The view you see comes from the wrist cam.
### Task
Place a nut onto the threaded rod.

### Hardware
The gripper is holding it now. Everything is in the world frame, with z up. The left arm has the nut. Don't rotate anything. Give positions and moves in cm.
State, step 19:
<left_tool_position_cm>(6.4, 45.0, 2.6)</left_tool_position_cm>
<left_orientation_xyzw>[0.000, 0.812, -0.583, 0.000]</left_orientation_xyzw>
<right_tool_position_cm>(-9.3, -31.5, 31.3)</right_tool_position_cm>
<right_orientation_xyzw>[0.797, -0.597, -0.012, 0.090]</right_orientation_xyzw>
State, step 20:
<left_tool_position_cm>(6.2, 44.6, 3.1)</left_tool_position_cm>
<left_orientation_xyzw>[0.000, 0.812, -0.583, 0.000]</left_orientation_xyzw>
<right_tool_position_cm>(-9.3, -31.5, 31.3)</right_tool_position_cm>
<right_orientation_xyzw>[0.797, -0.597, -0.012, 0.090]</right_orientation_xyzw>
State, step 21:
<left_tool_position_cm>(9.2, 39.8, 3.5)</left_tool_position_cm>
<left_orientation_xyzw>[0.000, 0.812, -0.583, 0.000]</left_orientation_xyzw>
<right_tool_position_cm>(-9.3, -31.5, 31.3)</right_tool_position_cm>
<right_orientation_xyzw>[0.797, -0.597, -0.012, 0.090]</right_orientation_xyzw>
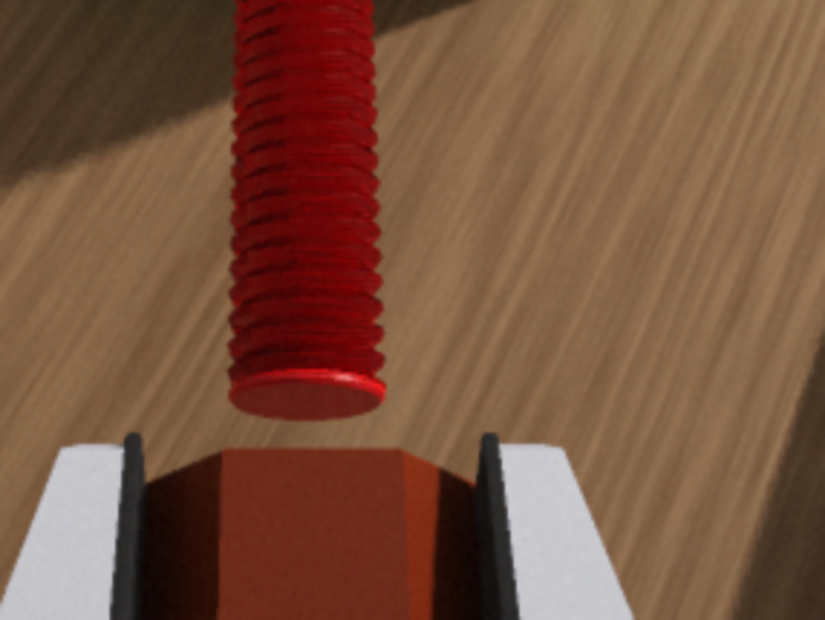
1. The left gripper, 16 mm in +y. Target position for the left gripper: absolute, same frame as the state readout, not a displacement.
(9.2, 41.4, 3.5)
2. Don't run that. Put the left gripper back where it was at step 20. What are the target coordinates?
(6.2, 44.6, 3.1)
